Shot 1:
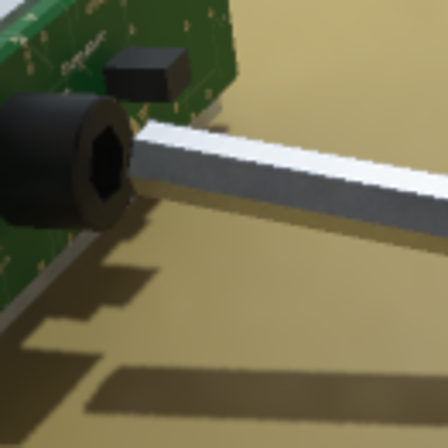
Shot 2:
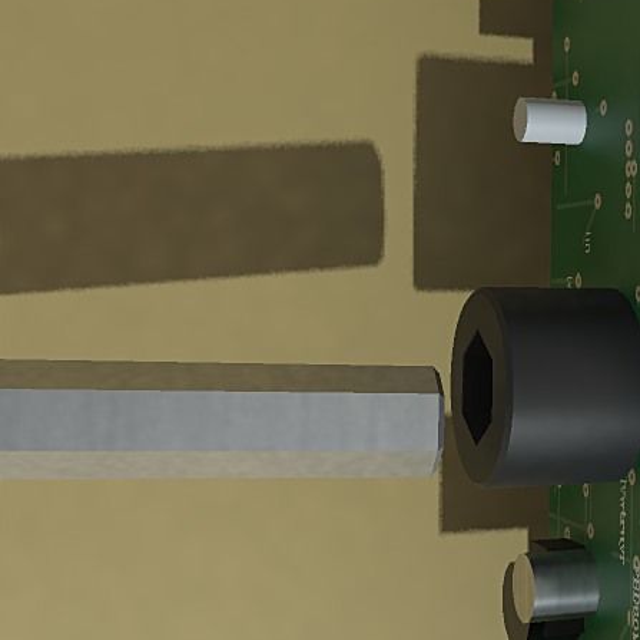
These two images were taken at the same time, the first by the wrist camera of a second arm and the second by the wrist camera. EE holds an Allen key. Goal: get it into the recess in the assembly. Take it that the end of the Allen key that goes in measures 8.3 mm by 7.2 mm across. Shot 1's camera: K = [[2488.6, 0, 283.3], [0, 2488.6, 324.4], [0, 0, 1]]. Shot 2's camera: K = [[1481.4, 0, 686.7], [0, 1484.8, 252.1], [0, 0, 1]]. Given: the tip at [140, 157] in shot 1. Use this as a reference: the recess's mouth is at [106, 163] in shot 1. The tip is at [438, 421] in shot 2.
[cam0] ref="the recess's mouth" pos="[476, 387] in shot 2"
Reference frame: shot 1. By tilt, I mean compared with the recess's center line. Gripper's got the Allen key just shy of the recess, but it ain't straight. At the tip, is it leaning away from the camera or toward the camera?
Toward
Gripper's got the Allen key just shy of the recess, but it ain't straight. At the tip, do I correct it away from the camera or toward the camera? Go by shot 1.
Away
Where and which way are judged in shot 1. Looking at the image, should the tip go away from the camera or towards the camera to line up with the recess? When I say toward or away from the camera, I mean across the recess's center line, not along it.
Towards
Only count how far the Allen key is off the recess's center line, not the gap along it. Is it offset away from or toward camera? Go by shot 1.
Away
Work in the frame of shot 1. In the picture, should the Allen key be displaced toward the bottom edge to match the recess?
Yes
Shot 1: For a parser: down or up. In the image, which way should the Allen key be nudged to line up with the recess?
down
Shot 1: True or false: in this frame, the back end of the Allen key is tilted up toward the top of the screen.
False
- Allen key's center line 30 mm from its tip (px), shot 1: [390, 205]
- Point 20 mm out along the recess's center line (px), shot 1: [272, 171]
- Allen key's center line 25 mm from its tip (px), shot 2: [81, 419]
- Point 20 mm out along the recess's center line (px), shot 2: [202, 393]
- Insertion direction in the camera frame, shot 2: [0.91, 0.02, 0.42]
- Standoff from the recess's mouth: 2.9 mm
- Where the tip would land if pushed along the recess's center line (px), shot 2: [475, 420]
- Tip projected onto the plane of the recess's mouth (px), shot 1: [116, 156]
